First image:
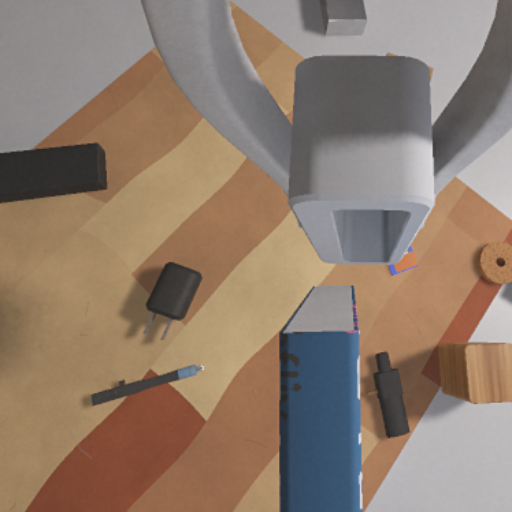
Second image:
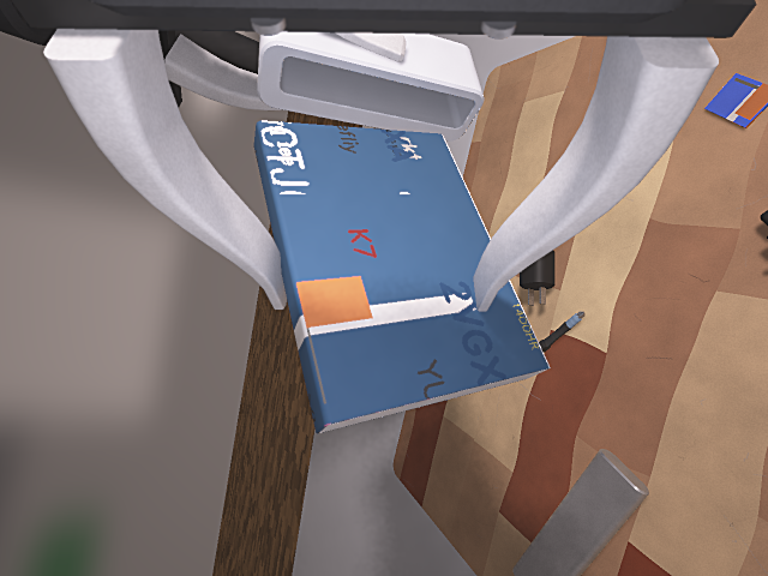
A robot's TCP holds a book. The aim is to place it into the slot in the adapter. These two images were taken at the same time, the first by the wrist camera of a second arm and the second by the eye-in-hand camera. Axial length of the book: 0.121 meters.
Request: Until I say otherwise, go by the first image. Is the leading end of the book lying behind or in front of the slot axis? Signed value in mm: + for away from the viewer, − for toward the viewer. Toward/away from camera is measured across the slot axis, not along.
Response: -11.3
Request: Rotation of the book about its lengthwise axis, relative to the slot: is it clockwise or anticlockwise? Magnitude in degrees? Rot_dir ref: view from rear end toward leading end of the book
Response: Clockwise, 1 degree
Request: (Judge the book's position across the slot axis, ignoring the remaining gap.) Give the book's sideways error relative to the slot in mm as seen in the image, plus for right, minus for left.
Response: -11.7 mm
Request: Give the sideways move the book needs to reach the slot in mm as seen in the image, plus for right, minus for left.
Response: +11.7 mm
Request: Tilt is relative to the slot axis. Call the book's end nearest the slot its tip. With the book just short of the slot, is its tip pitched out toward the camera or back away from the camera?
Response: Out toward the camera
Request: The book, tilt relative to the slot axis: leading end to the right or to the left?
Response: Left
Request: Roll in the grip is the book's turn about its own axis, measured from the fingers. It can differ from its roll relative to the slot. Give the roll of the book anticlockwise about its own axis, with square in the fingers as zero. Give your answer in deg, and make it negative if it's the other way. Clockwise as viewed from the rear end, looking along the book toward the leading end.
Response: -20
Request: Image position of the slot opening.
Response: [367, 244]
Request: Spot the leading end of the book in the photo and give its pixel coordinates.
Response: [328, 301]
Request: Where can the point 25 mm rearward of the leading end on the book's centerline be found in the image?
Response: [329, 391]
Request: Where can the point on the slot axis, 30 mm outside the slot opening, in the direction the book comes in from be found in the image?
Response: [367, 342]
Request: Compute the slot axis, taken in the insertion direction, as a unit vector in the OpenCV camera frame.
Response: [0.01, -0.96, 0.29]
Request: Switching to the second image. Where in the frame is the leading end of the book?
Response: [355, 140]
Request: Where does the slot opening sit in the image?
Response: [382, 97]
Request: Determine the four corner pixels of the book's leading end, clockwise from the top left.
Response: [256, 119], [443, 133], [430, 156], [253, 148]
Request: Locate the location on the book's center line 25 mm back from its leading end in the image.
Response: [369, 182]
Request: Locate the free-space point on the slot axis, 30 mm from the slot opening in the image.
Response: [389, 145]
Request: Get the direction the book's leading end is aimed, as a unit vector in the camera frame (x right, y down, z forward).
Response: [-0.28, -0.88, 0.39]
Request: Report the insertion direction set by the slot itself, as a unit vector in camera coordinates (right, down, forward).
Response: [-0.10, -0.90, 0.43]
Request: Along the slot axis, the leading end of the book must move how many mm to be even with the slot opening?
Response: 18.5 mm
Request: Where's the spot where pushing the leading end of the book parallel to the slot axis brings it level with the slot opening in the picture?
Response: [352, 112]
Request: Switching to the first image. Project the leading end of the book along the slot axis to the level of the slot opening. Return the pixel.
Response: [330, 237]
